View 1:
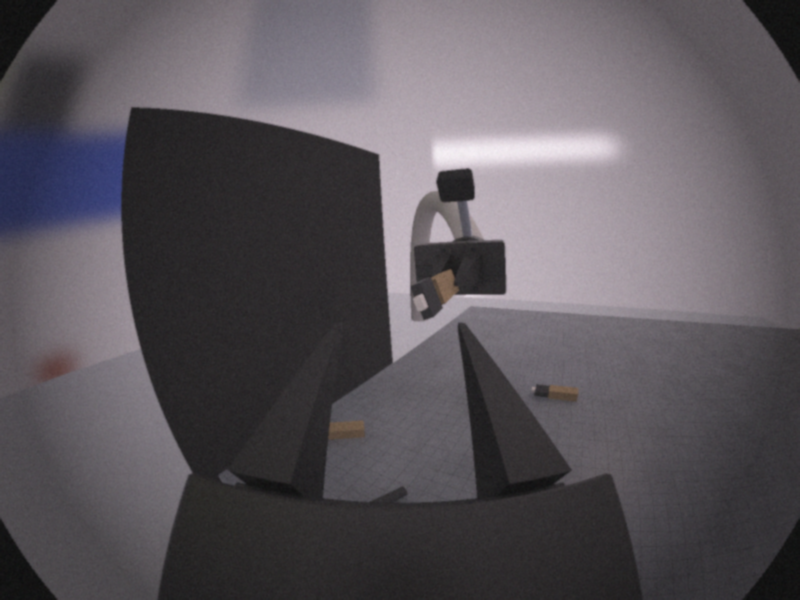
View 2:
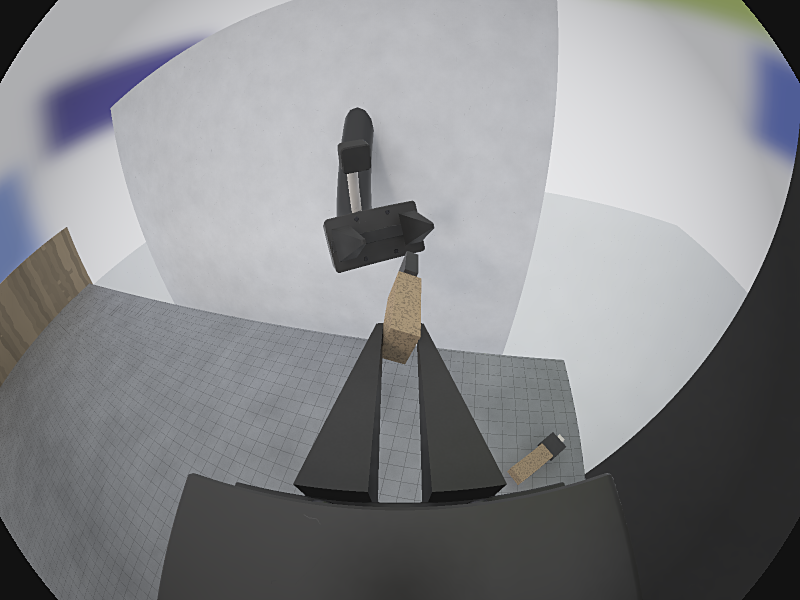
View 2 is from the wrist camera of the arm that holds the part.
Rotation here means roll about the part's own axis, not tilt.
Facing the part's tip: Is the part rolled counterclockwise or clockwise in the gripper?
counterclockwise

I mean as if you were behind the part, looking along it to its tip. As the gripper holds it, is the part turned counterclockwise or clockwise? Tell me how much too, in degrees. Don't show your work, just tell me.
19° clockwise
